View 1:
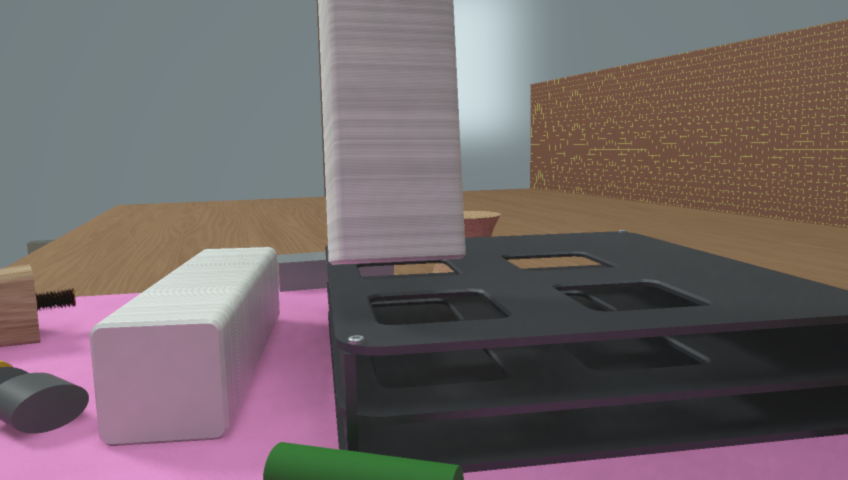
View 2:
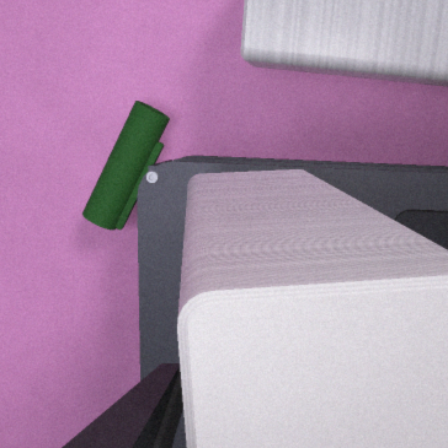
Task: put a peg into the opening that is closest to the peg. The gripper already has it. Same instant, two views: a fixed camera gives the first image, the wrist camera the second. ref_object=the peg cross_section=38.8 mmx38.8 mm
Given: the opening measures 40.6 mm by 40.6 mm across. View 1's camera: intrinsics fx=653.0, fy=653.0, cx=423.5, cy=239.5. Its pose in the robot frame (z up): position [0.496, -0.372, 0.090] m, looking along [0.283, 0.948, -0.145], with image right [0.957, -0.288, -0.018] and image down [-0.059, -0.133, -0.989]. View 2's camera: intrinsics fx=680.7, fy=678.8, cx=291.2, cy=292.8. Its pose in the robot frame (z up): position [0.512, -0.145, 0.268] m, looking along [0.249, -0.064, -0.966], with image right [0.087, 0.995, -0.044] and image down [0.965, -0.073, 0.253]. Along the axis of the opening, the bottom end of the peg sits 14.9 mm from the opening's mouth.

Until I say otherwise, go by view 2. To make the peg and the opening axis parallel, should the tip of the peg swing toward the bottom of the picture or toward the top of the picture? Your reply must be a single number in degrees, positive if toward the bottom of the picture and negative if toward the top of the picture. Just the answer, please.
1
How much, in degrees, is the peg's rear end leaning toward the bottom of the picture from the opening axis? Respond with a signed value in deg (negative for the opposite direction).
1
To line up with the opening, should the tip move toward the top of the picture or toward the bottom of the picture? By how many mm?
13.3 mm down
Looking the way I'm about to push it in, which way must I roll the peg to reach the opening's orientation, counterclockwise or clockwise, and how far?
Clockwise, 4°.
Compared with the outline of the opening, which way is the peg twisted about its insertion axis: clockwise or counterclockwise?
It's twisted counterclockwise.
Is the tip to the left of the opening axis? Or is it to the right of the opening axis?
Right
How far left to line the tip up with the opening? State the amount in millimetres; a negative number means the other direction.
0.8
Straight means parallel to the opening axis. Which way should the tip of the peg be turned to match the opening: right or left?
Right
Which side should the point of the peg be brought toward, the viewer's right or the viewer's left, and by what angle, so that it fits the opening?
The viewer's right, 10°
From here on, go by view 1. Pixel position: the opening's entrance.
(435, 304)
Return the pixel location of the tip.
(393, 261)
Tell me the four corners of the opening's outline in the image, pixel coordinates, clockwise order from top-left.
(368, 294), (480, 288), (513, 316), (379, 325)
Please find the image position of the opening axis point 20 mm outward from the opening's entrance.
(434, 244)
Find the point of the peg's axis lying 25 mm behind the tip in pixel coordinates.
(390, 184)
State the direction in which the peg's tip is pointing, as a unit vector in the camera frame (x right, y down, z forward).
[0.05, 1.00, -0.03]
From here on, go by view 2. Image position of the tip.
(252, 232)
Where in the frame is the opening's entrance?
(255, 263)
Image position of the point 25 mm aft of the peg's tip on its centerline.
(259, 247)
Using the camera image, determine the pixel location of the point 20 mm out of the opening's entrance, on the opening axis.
(248, 276)
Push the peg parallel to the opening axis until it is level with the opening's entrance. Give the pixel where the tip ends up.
(256, 225)
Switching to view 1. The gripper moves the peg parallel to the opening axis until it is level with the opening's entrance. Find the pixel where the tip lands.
(394, 307)
